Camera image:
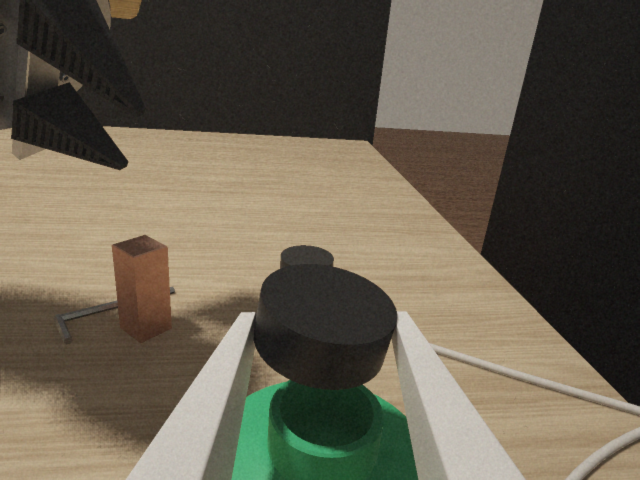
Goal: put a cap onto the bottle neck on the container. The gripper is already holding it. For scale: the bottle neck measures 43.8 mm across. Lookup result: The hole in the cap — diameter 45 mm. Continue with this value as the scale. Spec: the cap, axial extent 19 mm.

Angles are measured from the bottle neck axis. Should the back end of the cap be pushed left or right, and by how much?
Left, 6.5°
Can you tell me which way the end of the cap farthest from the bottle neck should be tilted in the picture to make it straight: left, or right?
Left
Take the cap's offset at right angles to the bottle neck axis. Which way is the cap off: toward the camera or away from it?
Away from the camera, 6 mm.
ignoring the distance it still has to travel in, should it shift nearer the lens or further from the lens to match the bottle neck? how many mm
nearer the lens, 6 mm
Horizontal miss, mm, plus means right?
-6 mm
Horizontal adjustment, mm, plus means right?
6 mm
